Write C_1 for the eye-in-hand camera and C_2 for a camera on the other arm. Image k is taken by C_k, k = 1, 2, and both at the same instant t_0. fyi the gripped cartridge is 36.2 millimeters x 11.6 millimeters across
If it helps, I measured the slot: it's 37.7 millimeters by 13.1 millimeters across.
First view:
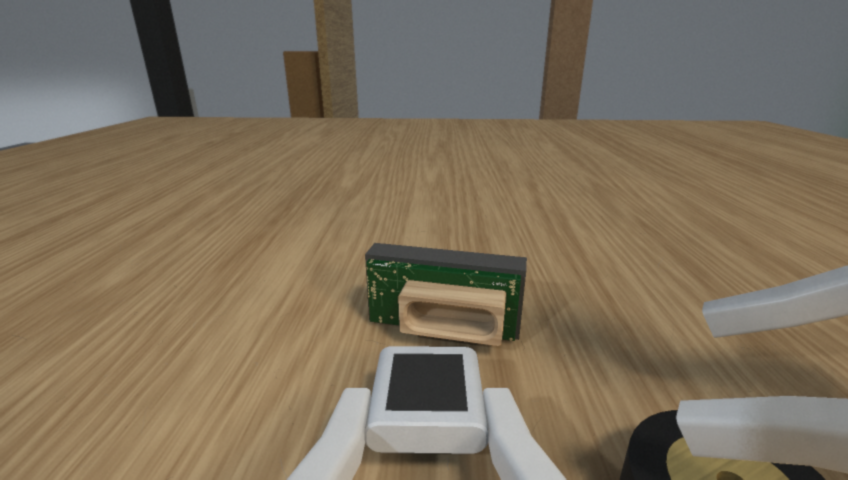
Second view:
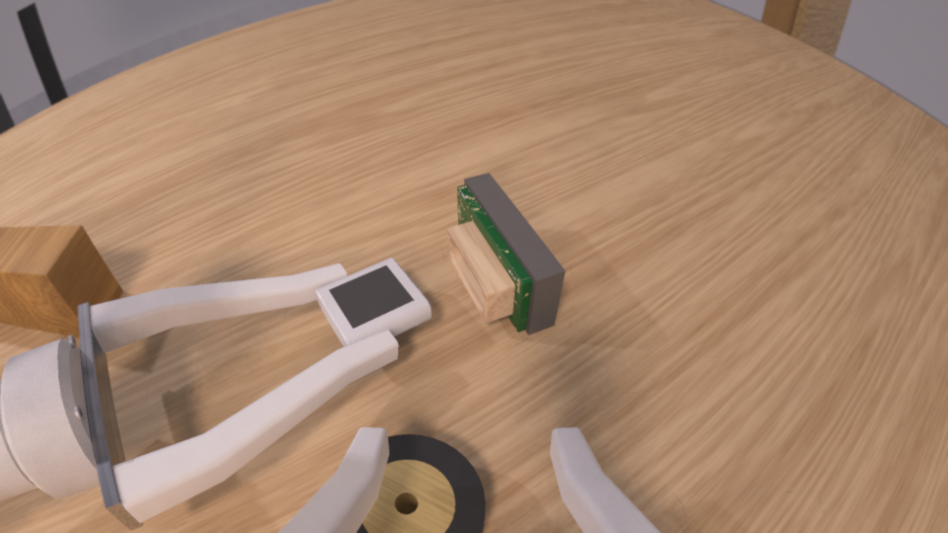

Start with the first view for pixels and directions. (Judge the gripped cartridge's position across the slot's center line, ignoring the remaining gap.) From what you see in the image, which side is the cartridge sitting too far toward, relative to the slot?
The left
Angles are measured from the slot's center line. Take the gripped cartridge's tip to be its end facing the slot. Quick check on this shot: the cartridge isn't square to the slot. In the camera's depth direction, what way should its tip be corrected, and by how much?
Toward the camera, 6°
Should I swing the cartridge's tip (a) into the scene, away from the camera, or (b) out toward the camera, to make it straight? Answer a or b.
b
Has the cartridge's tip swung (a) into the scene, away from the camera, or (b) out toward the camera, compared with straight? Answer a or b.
a
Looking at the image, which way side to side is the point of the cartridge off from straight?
Left
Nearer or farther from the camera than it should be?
farther
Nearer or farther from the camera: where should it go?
nearer
